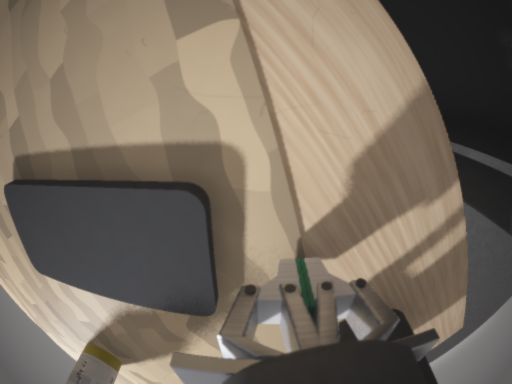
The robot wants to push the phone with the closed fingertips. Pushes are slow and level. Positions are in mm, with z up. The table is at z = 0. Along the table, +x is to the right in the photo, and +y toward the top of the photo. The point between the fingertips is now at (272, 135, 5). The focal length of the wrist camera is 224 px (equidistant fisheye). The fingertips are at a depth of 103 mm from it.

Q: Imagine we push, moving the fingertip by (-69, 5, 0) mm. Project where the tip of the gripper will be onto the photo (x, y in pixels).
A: (159, 258)

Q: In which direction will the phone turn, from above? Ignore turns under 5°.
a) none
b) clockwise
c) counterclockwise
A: a

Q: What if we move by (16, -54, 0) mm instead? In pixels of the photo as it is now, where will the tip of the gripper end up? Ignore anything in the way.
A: (312, 328)

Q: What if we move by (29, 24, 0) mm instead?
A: (364, 228)
